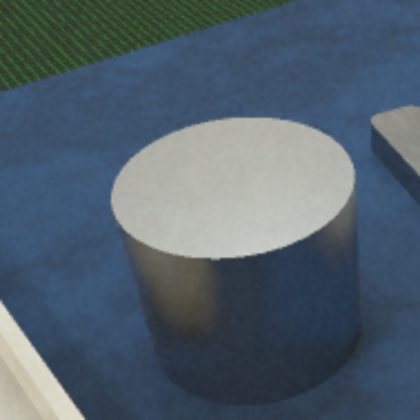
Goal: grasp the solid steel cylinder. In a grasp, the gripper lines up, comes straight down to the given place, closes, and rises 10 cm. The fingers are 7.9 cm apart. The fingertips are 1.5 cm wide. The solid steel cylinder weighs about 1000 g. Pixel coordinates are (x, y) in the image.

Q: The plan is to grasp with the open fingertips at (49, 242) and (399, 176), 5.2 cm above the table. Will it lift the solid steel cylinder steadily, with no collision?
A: No
